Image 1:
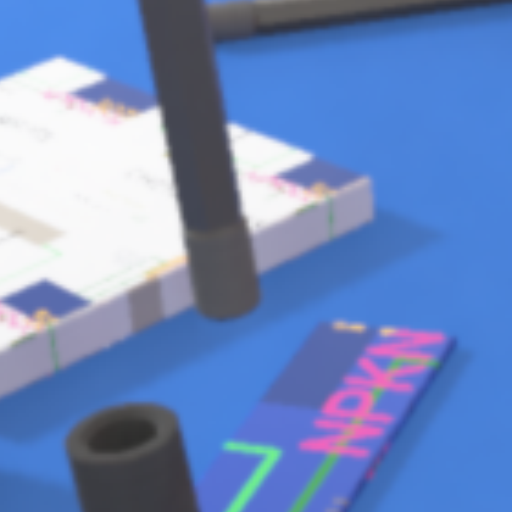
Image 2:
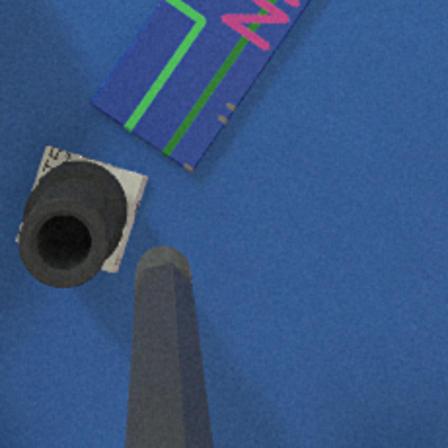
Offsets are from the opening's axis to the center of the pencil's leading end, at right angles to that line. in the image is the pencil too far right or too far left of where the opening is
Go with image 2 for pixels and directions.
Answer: too far right
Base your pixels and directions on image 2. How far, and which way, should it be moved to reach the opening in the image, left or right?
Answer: 20.2 mm left
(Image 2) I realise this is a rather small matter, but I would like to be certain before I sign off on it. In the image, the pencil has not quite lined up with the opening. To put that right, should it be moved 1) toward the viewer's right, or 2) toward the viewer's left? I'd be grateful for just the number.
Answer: 2
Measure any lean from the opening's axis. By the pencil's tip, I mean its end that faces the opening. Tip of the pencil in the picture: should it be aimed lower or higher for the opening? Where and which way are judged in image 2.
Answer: higher
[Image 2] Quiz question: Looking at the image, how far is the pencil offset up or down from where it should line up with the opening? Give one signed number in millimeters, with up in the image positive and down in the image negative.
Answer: -1.8 mm
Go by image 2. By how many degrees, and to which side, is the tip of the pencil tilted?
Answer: 2° to the left
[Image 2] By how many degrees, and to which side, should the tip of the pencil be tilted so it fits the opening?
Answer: 2° to the right
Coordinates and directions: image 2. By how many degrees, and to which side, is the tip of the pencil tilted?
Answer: 2° to the left
